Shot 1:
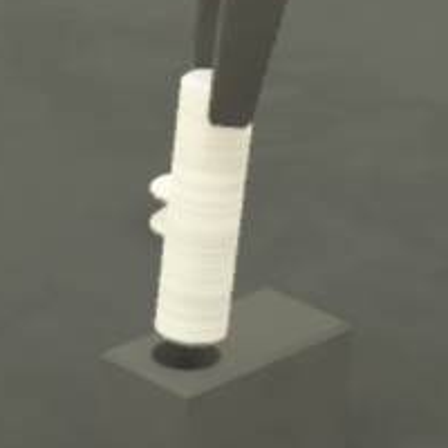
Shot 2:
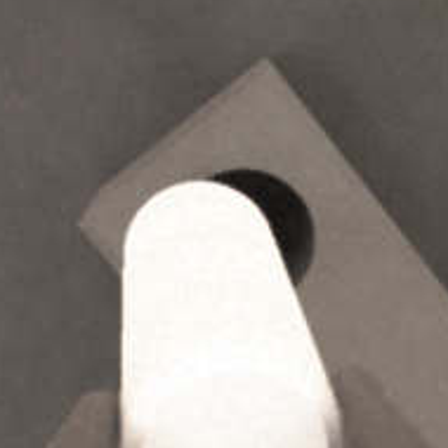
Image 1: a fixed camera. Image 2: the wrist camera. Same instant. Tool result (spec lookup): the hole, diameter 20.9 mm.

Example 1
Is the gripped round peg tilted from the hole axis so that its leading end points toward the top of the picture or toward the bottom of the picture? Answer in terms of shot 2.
Up
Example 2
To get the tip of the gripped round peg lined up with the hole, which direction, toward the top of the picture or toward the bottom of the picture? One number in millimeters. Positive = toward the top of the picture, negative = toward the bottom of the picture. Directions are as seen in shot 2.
0.2
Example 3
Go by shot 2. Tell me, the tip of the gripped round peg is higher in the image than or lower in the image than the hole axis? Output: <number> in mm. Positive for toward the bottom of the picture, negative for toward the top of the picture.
0.2
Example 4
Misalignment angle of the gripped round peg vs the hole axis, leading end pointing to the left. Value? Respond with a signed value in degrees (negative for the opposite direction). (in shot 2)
3
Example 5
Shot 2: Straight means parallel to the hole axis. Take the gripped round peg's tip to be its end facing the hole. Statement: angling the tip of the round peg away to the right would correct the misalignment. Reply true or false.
true
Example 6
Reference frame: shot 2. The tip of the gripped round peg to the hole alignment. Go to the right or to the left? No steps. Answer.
Right
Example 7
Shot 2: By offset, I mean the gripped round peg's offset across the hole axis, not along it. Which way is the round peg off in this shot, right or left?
It's off to the left.
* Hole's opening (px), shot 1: x=186, y=354
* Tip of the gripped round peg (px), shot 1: x=190, y=334
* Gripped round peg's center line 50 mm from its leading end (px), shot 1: x=208, y=172
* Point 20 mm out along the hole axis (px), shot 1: x=187, y=293
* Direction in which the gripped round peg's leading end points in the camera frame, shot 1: [-0.14, 0.91, 0.40]
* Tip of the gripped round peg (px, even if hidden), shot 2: x=199, y=252
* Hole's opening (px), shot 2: x=244, y=240
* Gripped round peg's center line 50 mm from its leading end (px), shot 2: x=218, y=364
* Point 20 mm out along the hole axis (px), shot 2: x=245, y=262
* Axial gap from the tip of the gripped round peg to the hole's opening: 9.6 mm
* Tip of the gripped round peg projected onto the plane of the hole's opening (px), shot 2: x=200, y=242
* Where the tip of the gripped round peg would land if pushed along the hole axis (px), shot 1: x=189, y=364
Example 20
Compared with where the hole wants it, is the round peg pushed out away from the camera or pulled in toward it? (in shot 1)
Pulled in
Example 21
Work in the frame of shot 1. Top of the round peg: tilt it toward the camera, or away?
Toward
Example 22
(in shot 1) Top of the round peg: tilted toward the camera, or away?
Away
